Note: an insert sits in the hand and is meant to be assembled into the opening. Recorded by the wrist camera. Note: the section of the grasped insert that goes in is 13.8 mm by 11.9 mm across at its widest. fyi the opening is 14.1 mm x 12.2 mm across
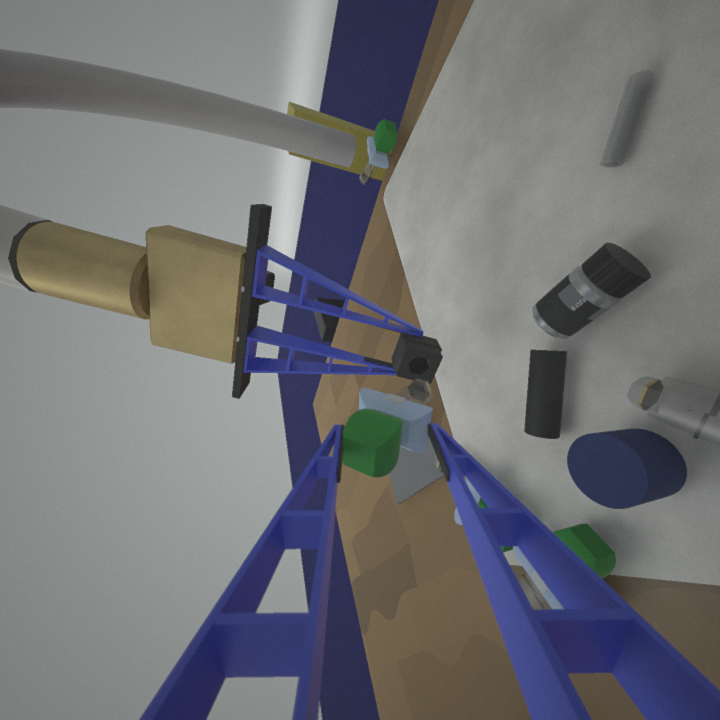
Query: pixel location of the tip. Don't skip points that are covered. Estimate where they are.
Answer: (422, 387)

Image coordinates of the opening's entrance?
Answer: (419, 366)

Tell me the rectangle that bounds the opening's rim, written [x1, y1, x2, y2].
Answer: [409, 357, 429, 374]

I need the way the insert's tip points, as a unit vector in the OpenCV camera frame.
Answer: [0.50, -0.30, 0.81]

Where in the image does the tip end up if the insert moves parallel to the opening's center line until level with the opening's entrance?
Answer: (417, 371)

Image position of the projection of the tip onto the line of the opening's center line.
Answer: (424, 381)

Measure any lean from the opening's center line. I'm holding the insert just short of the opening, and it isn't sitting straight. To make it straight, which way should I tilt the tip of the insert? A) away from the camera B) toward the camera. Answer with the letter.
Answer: B

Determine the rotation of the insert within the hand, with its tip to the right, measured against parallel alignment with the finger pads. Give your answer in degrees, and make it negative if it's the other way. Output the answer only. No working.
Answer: 30

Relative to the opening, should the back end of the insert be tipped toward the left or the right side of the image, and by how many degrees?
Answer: Toward the right side, 25 degrees

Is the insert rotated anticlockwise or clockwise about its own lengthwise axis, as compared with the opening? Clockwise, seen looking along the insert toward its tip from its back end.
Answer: Anticlockwise

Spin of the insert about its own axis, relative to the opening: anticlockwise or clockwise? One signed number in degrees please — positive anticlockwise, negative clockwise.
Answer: 14

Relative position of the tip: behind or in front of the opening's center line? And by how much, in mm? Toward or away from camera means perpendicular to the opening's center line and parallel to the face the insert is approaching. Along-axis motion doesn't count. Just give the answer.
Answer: Behind, 3.3 mm
